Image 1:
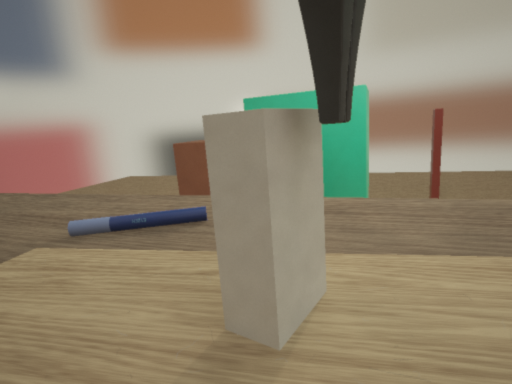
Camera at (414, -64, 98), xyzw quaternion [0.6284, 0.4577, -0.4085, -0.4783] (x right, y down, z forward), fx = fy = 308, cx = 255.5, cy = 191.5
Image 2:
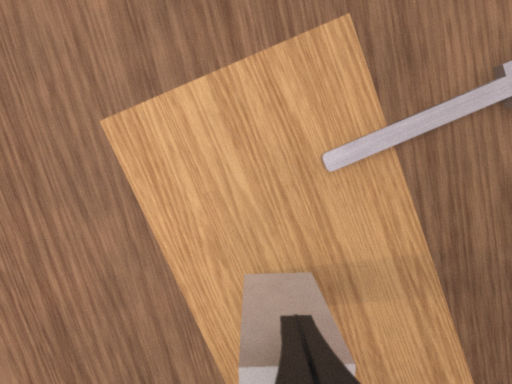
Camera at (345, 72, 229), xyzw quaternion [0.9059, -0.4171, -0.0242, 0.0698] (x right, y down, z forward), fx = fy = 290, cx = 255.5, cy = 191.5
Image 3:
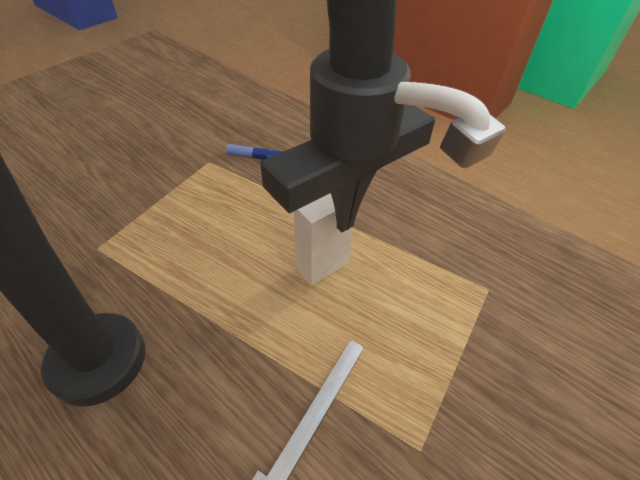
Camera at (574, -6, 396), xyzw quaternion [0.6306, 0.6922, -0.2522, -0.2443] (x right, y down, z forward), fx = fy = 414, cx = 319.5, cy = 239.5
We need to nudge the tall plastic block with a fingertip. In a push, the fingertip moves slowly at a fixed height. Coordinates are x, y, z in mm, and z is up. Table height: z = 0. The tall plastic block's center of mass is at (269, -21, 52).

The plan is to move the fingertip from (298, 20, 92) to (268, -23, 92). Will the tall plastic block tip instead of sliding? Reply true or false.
true
